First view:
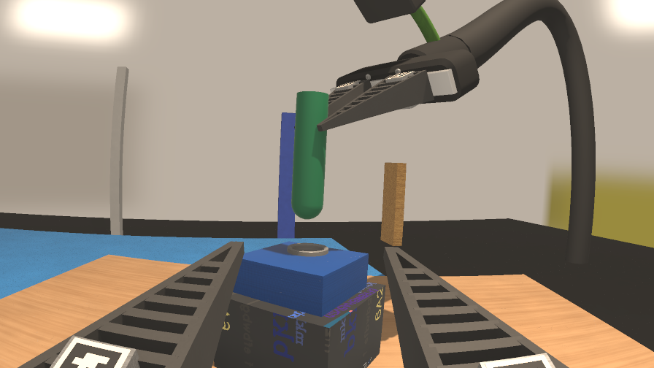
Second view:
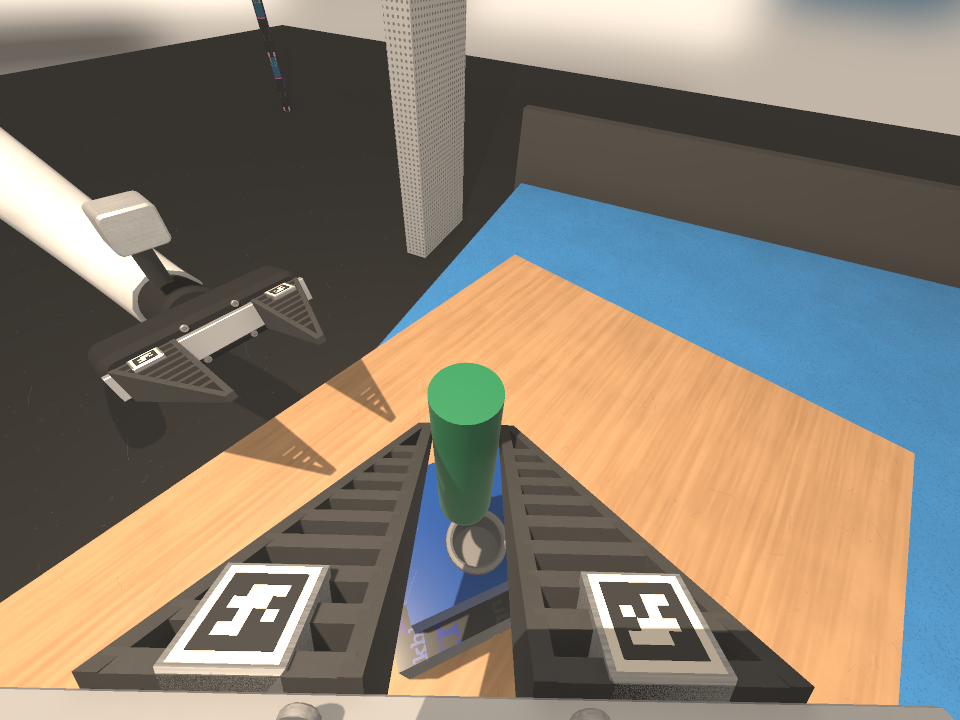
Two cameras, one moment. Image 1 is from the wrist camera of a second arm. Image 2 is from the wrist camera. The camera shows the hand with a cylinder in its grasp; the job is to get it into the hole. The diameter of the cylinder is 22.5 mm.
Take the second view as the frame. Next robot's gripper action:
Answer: Move the cylinder 7.2 mm right and 6.3 mm closer to the camera. Then slide it straight in.
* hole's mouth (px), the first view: (307, 247)
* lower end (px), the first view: (306, 218)
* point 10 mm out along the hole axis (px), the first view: (308, 233)
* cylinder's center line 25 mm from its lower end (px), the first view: (308, 183)
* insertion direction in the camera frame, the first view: [-0.04, 1.00, 0.05]
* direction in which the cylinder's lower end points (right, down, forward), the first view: [-0.05, 1.00, 0.06]
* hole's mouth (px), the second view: (477, 538)
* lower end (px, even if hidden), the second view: (464, 507)
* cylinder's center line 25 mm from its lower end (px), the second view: (465, 484)
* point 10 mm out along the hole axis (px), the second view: (478, 532)
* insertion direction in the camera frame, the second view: [-0.05, 0.66, 0.75]
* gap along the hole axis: 22.4 mm
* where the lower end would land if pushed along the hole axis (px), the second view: (463, 524)
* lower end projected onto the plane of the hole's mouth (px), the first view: (305, 249)
